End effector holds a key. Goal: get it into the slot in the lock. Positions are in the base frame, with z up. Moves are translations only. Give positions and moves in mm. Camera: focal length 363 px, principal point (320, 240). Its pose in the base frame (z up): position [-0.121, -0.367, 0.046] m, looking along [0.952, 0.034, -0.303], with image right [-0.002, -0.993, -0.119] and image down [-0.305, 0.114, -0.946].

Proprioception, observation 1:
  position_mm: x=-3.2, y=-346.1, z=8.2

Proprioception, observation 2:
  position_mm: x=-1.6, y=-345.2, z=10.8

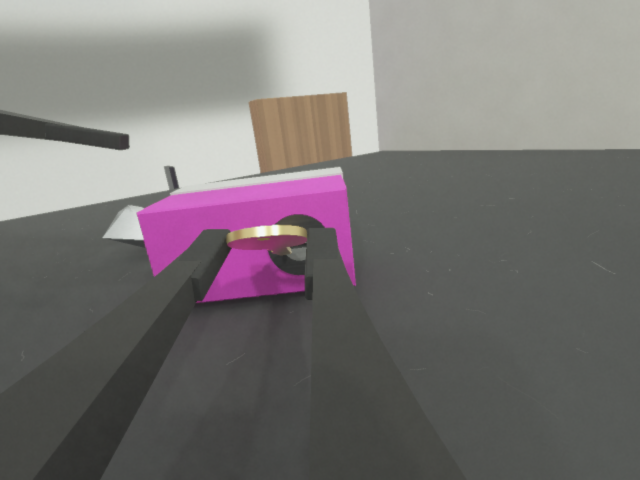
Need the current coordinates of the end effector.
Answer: x=-1.6, y=-345.2, z=10.8

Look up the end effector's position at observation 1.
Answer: x=-3.2, y=-346.1, z=8.2

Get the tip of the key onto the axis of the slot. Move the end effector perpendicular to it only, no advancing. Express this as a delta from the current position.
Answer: x=0.0, y=-6.9, z=1.4
